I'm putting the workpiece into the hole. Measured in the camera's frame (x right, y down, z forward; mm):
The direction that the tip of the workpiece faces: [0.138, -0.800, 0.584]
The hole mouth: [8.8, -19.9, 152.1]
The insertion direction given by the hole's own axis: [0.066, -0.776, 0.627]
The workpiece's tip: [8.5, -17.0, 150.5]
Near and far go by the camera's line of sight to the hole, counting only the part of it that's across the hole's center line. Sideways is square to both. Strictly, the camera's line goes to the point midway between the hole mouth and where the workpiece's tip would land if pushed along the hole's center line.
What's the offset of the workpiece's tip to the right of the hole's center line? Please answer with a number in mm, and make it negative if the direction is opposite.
0.0
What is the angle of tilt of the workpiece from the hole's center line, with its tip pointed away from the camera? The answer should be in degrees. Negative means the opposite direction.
-3
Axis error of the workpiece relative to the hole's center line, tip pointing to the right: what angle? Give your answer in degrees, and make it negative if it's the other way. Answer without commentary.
4
